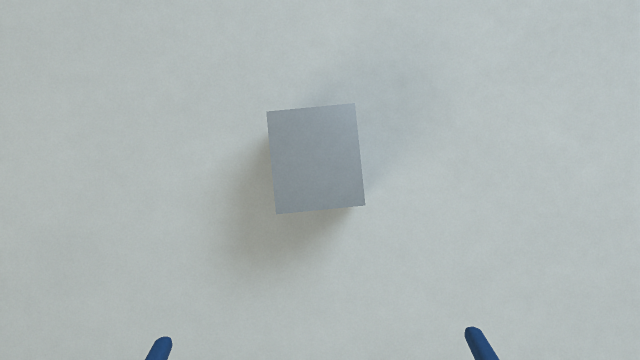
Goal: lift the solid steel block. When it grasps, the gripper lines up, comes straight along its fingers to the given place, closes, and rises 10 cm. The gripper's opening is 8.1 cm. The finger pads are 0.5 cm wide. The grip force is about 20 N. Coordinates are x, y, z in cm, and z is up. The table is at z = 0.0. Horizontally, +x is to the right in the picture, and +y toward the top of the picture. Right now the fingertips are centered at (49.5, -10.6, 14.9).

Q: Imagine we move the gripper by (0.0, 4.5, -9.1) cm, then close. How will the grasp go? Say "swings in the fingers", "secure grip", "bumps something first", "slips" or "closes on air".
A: closes on air

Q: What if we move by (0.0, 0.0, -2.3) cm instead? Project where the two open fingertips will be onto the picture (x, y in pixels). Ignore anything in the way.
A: (195, 318) and (440, 310)
